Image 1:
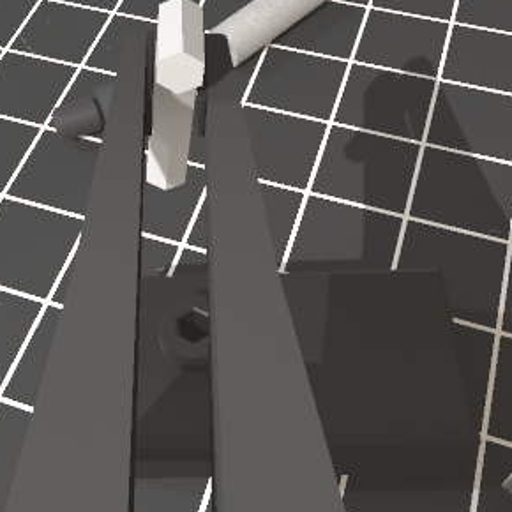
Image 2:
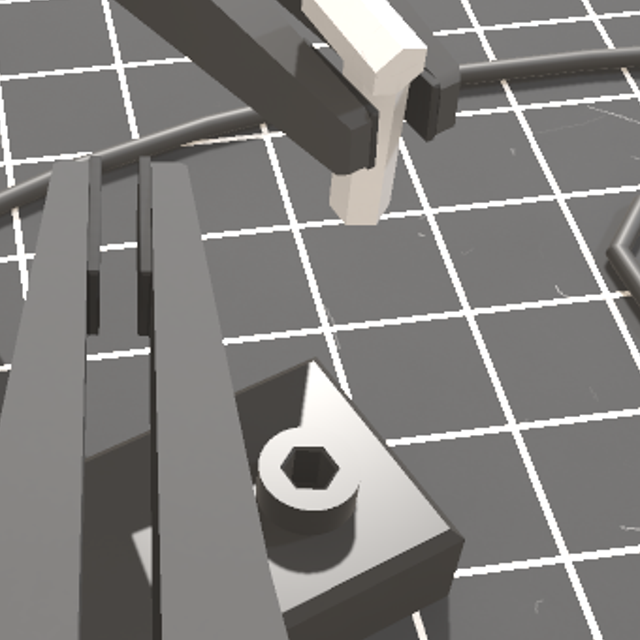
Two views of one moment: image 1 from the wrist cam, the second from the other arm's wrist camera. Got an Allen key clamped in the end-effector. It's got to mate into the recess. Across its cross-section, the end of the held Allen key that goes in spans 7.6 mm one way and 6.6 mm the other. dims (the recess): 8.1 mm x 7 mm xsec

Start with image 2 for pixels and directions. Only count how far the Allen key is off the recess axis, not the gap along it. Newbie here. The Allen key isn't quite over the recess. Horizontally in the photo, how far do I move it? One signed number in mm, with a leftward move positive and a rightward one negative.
+1 mm

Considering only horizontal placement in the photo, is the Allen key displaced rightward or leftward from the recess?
It's displaced rightward.

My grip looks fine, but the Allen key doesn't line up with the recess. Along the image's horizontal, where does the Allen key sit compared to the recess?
To the right of it.

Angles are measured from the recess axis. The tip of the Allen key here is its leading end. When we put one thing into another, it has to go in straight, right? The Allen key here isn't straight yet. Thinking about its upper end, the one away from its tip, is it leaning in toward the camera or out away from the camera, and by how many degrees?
In toward the camera, 11 degrees.

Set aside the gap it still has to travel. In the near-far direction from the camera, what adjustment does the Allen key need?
Move it nearer the camera.

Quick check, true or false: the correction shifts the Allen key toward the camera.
True
